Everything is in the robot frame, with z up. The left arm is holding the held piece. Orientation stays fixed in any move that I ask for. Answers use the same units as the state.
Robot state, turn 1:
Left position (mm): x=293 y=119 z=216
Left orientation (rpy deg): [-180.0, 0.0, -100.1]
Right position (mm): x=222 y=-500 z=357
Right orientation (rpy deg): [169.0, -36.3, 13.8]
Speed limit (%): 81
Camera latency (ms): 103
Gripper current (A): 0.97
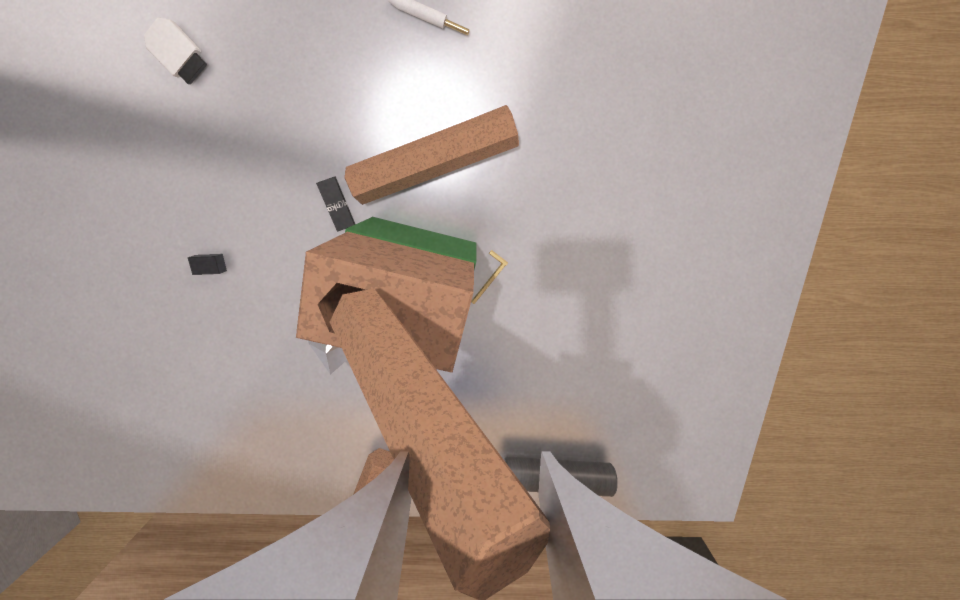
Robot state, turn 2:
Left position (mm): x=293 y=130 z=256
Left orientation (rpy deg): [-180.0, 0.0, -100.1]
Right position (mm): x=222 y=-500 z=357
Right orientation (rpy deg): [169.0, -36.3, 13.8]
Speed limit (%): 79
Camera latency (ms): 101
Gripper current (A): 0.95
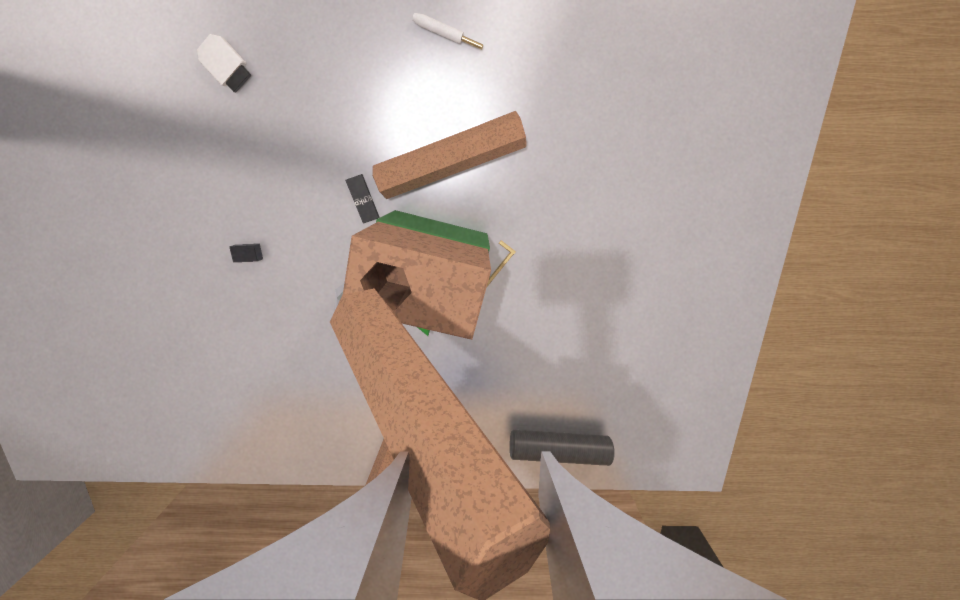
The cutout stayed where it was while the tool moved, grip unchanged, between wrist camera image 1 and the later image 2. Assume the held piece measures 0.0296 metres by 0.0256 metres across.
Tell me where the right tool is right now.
x=222 y=-500 z=357

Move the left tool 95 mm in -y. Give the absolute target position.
x=293 y=35 z=256

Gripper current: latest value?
0.95 A
